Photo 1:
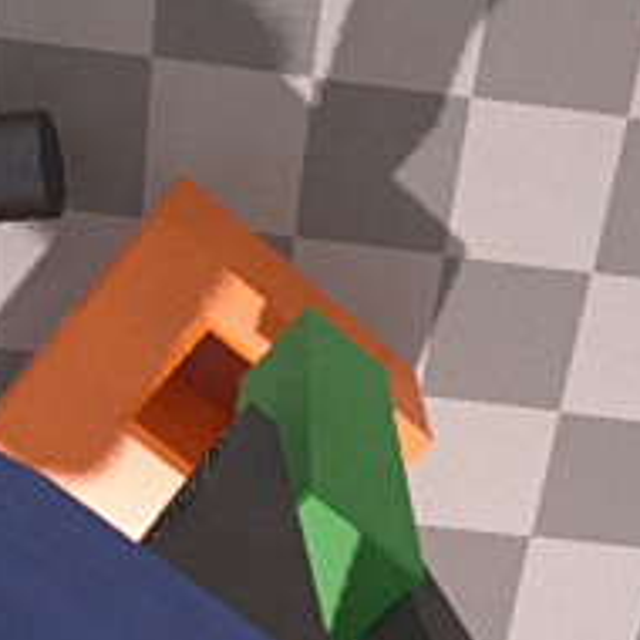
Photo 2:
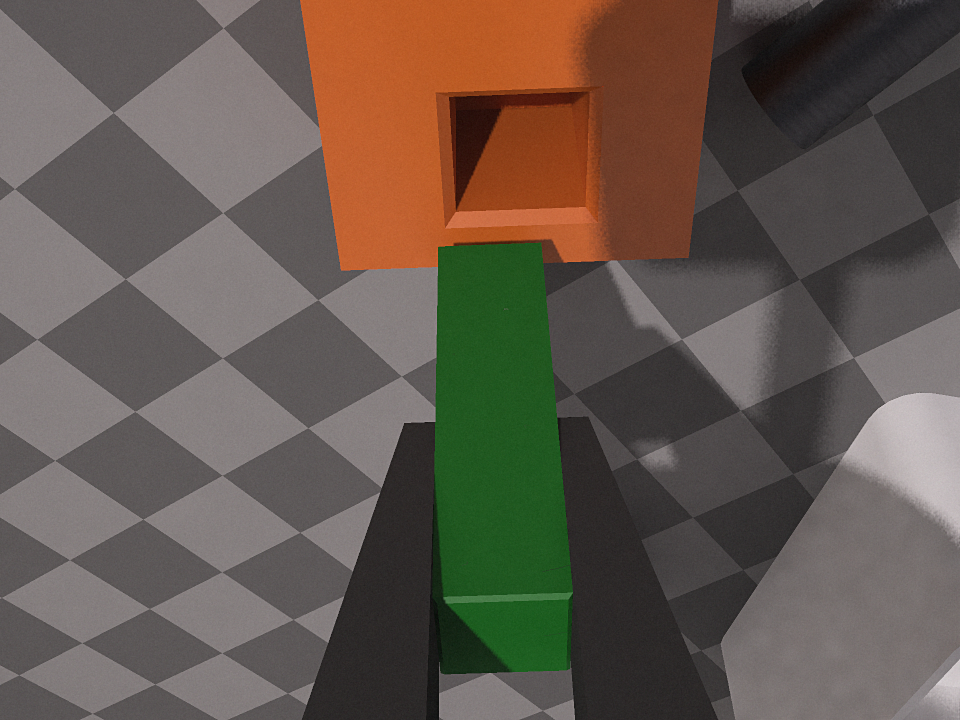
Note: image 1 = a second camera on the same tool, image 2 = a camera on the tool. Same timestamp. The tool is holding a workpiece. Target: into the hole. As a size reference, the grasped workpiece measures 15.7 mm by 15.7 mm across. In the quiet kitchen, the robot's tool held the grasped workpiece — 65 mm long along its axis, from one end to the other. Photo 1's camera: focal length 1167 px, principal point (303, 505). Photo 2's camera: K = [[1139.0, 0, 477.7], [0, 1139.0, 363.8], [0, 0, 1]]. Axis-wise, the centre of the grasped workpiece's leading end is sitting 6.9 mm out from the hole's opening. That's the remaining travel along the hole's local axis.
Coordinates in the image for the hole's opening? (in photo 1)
(217, 417)
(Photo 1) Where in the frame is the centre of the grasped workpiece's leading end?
(313, 372)
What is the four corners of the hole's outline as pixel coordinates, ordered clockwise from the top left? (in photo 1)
(208, 330), (306, 411), (226, 497), (128, 422)
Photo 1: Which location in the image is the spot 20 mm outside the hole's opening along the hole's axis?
(208, 467)
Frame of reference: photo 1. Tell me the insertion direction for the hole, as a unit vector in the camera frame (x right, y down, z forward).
[0.00, -0.44, 0.90]
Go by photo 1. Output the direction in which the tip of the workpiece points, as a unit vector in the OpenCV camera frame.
[0.00, -0.44, 0.90]
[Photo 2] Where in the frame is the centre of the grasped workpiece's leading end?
(491, 282)
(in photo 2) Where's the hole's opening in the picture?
(520, 160)
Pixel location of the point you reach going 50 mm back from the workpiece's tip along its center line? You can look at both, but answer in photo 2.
(500, 536)
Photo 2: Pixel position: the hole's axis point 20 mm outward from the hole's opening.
(526, 241)
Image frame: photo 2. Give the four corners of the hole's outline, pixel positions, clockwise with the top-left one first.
(448, 103), (590, 97), (586, 213), (455, 218)
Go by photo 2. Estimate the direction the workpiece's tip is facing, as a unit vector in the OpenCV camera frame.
[-0.01, -0.69, 0.73]
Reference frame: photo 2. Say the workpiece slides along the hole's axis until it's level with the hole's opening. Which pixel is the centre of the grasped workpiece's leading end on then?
(490, 255)
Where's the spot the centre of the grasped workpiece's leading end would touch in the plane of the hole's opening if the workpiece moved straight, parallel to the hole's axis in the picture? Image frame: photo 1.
(313, 357)
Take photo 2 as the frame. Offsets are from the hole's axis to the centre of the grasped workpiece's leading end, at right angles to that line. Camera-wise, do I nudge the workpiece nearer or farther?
nearer
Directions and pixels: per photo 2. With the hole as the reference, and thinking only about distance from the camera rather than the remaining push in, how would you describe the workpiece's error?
Further from the camera than the target
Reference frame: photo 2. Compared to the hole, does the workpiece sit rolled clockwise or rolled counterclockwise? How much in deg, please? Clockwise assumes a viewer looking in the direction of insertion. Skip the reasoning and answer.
0 deg
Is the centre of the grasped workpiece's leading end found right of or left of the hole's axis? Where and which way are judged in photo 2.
Left
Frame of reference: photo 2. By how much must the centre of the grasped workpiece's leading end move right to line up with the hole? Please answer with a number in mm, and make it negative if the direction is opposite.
5.5
